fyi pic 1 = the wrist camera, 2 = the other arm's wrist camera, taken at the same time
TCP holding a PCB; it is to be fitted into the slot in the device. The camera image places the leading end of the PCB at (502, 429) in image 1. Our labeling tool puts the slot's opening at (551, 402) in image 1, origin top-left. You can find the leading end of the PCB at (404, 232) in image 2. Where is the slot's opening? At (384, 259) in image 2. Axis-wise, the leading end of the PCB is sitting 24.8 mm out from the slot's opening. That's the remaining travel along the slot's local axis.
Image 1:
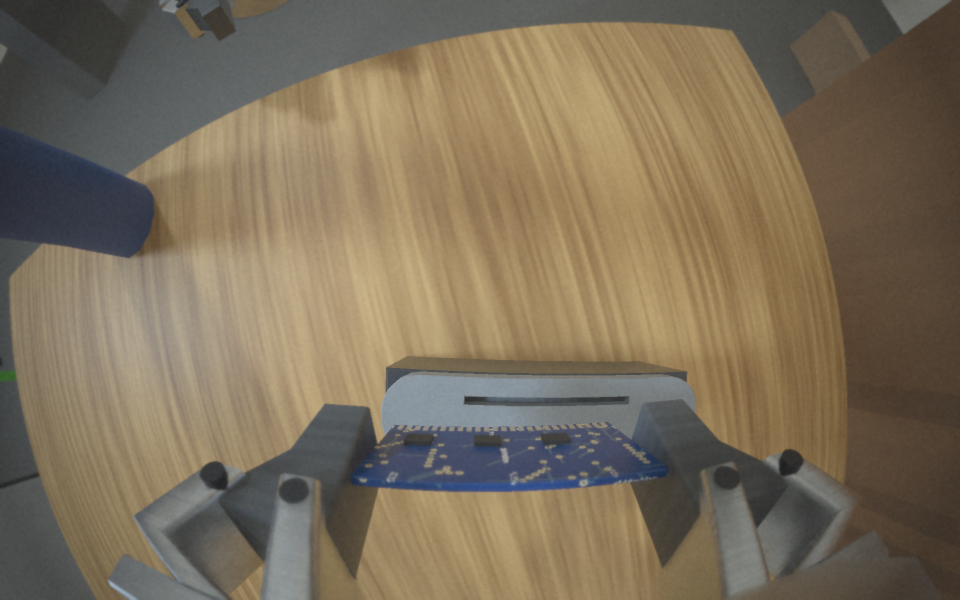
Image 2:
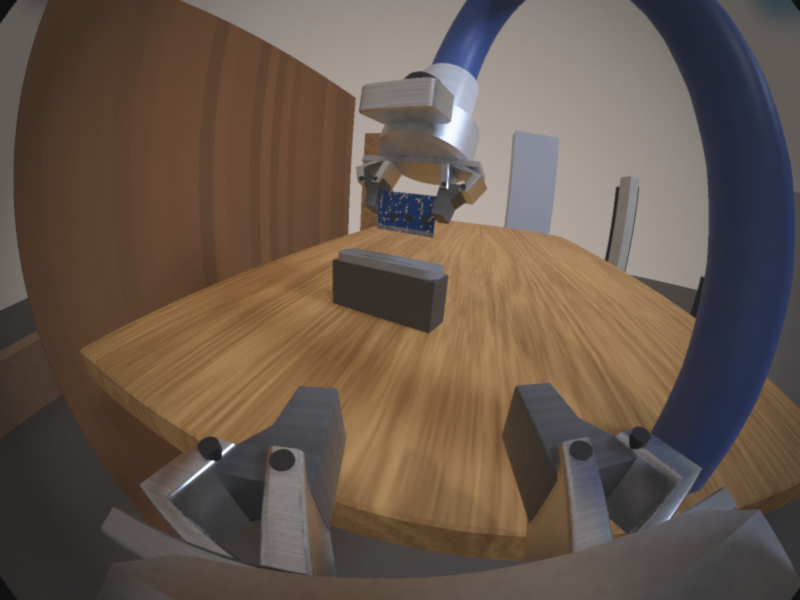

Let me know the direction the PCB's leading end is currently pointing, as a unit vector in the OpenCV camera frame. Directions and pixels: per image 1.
[0.00, 0.06, 1.00]
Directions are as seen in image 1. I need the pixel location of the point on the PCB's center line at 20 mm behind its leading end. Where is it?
(509, 459)
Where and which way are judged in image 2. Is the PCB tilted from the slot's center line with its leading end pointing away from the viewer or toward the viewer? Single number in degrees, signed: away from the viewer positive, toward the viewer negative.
0.9
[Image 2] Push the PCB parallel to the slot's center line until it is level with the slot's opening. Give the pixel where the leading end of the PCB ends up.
(402, 262)
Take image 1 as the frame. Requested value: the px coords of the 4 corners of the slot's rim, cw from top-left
(464, 396), (630, 396), (629, 404), (464, 404)
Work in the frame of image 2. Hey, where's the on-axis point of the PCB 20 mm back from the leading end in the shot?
(406, 208)
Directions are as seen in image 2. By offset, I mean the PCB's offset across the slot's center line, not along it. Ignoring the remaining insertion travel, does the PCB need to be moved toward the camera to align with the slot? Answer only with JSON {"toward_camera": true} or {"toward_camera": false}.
{"toward_camera": false}
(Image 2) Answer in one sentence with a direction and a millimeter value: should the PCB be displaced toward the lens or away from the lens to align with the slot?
It should be displaced 7.7 mm away from the lens.
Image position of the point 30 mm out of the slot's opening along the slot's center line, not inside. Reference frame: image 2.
(386, 224)
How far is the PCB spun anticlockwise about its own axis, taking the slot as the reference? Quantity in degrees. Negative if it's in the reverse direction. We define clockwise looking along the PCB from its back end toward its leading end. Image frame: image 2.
2.2
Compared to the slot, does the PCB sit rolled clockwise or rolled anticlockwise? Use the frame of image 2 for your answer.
Anticlockwise
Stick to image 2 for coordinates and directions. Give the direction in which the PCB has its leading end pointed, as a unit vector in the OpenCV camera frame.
[-0.09, 0.93, 0.36]
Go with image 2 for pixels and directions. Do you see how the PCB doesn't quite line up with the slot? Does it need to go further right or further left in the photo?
It needs to go further left.
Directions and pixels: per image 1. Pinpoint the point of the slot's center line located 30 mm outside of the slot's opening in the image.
(579, 428)
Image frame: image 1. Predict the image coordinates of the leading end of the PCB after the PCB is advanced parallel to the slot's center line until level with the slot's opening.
(495, 406)
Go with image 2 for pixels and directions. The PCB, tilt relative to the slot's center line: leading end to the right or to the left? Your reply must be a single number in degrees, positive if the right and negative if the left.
-1.4
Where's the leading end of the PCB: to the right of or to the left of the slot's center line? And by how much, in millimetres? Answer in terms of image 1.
17.1 mm left
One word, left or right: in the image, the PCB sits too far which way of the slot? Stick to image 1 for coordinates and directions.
left
